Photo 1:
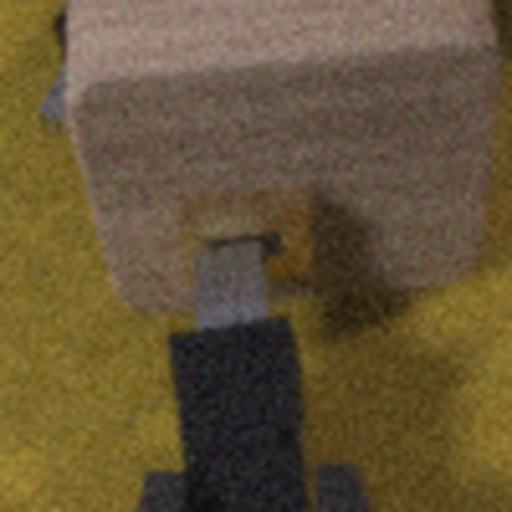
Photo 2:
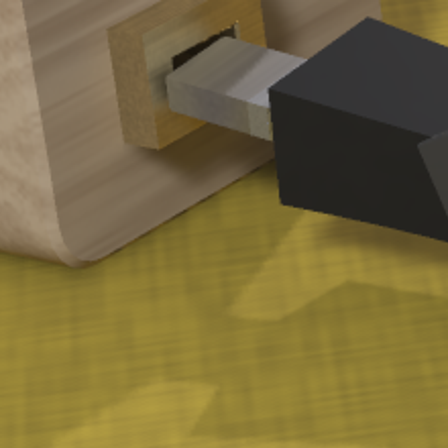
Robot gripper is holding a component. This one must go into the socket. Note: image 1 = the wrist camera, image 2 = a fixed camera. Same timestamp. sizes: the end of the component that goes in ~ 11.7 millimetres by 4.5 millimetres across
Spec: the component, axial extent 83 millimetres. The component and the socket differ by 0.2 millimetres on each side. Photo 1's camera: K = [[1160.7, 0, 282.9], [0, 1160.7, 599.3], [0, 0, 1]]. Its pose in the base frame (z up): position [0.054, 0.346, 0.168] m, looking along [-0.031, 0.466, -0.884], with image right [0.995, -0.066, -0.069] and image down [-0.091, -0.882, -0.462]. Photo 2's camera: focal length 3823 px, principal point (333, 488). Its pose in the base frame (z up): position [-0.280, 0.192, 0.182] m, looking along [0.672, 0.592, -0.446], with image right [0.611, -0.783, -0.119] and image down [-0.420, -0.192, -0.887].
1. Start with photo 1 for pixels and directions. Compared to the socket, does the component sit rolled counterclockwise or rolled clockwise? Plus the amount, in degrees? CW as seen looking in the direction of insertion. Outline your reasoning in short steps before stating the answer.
Across its tip, its midline runs from (196, 259) to (260, 248)
Matched to the socket, that would run from (195, 257) to (260, 250)
So it's rolled about 5° counterclockwise
Answer: counterclockwise, 5 deg

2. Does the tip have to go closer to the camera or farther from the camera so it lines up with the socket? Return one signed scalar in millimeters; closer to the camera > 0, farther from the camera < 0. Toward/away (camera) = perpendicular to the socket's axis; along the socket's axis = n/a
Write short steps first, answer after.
Photo 1: tip at (228, 253), socket at (247, 248)
Photo 2: tip at (195, 72), socket at (208, 61)
Let g be the gap along the axis, d the offset away from photo 1's camera, and s the offset to the right in photo 1
s ≈ -3.3 mm
In photo 1 it looks 0.7 mm out along the axis: 0.71 g + 0.7 d + 0.01 s = 0.7
In photo 2 it looks 1.6 mm across the axis (down is positive): 0.92 d - 0.39 s = 1.6
Solving: g = 0.7 mm, d = 0.3 mm
Answer: 0.3

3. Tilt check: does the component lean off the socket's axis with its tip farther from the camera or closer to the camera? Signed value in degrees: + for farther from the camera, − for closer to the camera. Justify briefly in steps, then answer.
Tip at (228, 253)
30 mm back along its center line: (241, 406)
If it were straight, that would be at (236, 395)
The difference has a component of 13.2 px farther from the camera
At about 3.89 px/mm, that's 13.2 / 3.89 = 3.4 mm
Its back end leans asin(3.4 / 30) = 7° that way, so its tip points closer to the camera
Answer: -7

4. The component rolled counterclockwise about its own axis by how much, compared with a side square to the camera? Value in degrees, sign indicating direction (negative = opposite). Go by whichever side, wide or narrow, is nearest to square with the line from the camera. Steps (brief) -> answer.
Across its tip, its midline runs from (196, 259) to (260, 248)
Square to the camera, that would run from (195, 256) to (260, 251)
So it's rolled about 8° counterclockwise
Answer: 8

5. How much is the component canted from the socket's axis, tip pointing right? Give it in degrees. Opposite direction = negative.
-1

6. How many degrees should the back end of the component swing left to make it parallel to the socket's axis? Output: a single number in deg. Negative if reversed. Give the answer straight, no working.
1

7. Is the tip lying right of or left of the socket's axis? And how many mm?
left, 3.3 mm

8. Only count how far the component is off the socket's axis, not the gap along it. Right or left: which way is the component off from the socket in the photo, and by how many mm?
Left, 3.3 mm

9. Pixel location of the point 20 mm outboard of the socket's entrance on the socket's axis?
(253, 339)

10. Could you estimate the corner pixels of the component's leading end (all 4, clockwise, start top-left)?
(193, 251), (258, 240), (262, 256), (198, 267)

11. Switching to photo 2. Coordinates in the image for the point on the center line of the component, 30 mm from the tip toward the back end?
(394, 130)

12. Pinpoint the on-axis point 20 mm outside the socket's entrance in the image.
(336, 82)

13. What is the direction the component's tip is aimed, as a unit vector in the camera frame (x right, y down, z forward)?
[-0.80, -0.29, 0.53]

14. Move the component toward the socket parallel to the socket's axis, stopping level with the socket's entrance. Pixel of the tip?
(191, 71)

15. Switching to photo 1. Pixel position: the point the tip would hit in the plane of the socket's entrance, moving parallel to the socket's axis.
(227, 250)
